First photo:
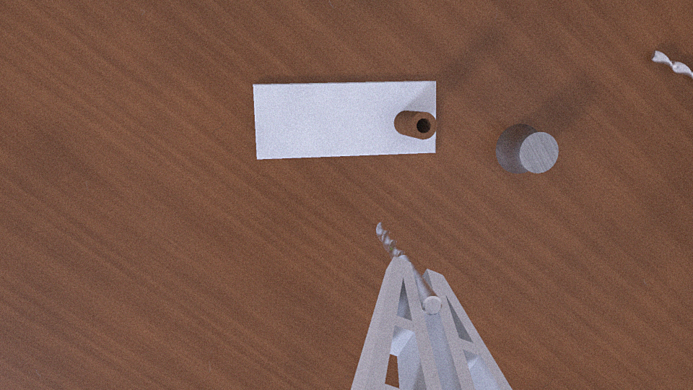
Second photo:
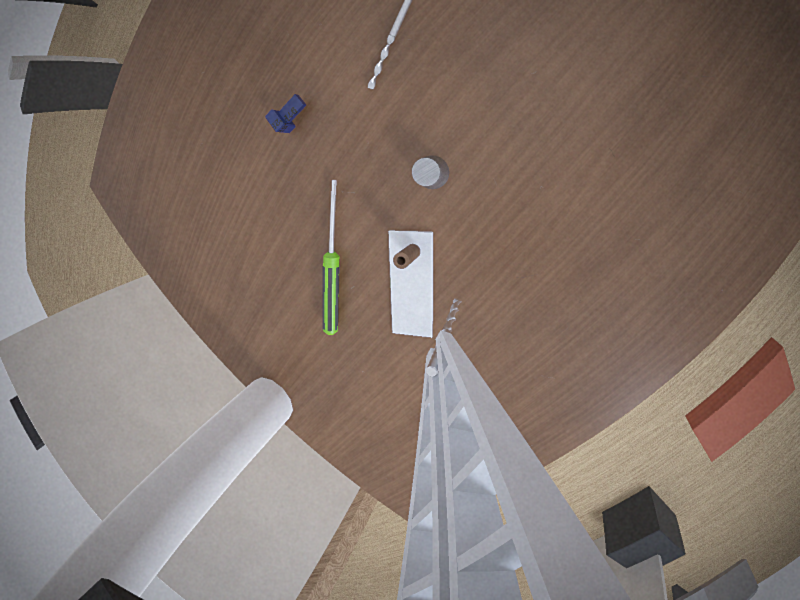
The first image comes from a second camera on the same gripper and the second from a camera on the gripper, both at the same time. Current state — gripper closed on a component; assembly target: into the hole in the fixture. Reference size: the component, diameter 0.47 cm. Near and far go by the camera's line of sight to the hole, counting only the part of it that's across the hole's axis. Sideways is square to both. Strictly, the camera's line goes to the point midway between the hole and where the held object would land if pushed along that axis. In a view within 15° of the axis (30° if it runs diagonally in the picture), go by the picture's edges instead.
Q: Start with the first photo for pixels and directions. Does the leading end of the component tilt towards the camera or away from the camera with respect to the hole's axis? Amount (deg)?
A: Away, 1 deg

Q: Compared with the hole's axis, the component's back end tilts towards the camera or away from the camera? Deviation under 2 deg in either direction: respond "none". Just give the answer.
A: none

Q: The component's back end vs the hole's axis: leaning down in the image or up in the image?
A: Down
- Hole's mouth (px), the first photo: (423, 125)
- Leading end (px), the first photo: (379, 228)
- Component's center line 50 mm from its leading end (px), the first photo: (411, 274)
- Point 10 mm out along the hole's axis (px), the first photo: (431, 127)
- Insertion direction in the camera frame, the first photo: [-0.14, -0.17, 0.98]
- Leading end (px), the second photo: (457, 300)
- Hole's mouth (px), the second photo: (401, 260)
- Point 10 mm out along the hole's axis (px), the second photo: (395, 265)
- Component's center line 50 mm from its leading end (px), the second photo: (442, 344)
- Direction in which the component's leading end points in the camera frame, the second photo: [0.29, -0.36, 0.88]
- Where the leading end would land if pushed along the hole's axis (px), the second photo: (460, 295)
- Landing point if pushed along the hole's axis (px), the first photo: (374, 222)
